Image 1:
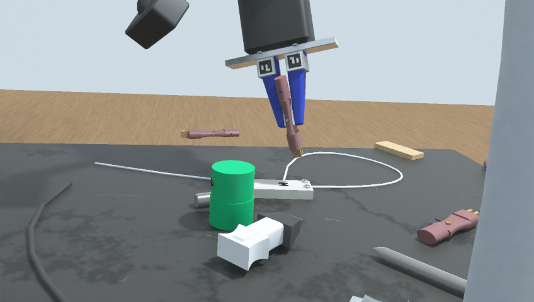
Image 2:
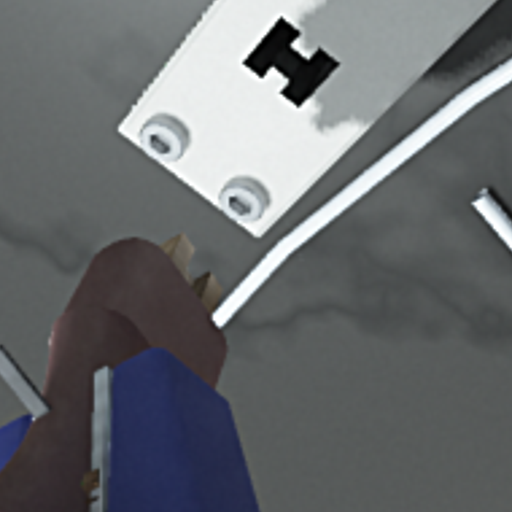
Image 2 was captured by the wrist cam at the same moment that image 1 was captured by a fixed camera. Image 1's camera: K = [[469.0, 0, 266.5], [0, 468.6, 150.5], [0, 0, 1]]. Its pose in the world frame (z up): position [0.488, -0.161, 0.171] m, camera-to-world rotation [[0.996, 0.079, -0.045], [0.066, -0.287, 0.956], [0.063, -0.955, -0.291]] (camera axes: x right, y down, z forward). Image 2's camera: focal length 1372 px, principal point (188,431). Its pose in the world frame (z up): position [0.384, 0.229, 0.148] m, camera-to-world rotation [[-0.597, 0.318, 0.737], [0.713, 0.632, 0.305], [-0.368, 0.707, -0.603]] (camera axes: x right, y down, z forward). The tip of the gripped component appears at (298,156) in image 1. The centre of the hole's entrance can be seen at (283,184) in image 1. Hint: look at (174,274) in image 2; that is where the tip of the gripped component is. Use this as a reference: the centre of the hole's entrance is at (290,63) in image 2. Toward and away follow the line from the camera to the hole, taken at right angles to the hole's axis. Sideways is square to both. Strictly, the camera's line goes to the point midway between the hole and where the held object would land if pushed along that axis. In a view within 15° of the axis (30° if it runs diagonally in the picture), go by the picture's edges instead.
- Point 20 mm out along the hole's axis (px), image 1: (285,164)
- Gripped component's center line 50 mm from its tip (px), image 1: (286,105)
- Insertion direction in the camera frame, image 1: [-0.06, 0.95, 0.29]
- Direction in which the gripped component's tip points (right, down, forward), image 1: [0.23, 0.93, 0.29]
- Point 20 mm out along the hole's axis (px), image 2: (233,159)
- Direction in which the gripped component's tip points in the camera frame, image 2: [0.20, -0.57, 0.80]
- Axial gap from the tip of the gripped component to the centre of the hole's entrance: 28.0 mm
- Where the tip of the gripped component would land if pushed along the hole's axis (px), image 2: (255,136)
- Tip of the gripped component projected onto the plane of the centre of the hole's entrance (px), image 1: (295,183)
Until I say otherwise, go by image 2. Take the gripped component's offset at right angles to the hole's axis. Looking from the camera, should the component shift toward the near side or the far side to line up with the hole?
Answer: Near side
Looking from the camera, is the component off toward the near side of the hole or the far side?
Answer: Far side
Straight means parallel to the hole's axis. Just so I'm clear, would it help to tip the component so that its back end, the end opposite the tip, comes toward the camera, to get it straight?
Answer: No
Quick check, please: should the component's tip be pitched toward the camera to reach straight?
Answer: Yes
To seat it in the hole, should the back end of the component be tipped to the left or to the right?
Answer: left
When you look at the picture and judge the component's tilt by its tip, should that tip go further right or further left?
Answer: The tip should go further right.
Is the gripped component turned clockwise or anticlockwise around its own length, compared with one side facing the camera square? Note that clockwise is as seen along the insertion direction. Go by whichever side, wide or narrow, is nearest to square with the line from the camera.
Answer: Clockwise
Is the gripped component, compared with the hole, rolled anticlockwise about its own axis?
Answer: No
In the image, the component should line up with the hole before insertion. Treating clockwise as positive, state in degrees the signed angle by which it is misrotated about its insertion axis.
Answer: +20°
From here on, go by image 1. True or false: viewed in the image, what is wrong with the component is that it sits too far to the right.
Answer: True
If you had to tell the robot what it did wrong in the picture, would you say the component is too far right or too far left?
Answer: I'd say it's too far right.
